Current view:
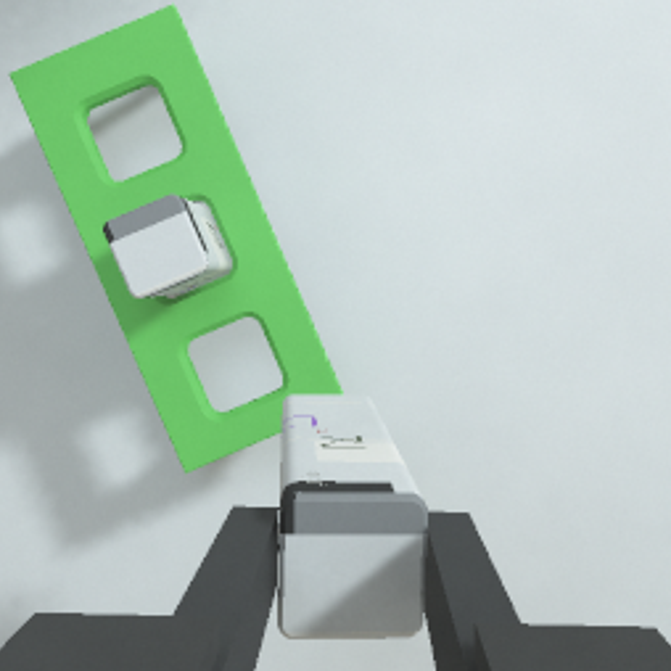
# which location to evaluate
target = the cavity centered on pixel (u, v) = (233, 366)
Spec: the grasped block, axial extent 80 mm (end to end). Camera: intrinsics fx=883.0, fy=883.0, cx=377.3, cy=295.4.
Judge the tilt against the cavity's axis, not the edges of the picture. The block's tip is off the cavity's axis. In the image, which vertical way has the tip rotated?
Up
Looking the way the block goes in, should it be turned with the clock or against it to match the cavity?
Against it
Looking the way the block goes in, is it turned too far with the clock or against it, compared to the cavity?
With it
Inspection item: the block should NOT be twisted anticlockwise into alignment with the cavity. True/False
False
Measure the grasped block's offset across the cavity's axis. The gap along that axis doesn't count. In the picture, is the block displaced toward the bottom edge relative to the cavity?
Yes
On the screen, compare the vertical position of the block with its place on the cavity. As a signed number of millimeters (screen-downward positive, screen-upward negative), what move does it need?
-11 mm
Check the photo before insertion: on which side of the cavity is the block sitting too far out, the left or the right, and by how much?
The right, 29 mm
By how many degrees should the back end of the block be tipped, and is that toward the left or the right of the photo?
4.5°, toward the left.
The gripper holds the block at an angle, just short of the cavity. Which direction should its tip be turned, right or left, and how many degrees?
Right, 4.5 degrees
